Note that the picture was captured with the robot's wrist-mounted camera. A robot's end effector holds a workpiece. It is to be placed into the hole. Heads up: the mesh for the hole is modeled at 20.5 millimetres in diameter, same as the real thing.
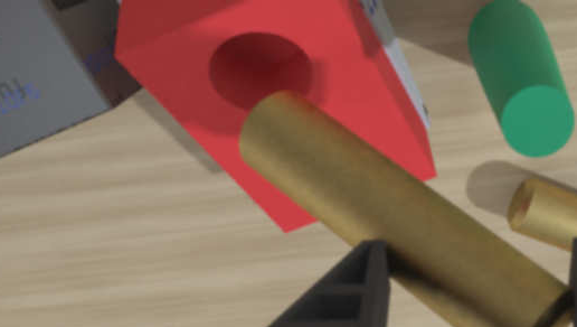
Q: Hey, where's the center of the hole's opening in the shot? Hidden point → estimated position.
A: [262, 74]
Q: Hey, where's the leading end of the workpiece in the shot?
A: [267, 124]
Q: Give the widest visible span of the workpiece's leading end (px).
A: 66 px
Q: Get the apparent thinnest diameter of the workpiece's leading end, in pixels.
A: 43 px
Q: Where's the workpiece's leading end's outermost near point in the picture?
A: [264, 98]
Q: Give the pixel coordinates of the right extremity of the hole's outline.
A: [313, 75]
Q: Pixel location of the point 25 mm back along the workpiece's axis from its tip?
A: [363, 196]
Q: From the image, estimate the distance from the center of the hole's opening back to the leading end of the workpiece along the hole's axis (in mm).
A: 17.4 mm
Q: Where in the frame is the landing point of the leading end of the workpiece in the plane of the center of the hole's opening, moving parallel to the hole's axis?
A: [264, 63]
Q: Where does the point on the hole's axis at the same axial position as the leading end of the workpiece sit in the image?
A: [265, 135]
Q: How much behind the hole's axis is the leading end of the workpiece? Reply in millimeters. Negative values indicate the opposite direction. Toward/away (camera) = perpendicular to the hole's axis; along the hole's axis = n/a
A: -2.8
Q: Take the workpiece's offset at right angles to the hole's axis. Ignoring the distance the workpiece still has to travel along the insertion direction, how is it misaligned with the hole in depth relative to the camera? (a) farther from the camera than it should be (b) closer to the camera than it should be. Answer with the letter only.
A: b
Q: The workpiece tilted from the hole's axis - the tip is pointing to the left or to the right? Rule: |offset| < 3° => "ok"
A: Left
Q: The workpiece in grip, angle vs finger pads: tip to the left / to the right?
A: Left
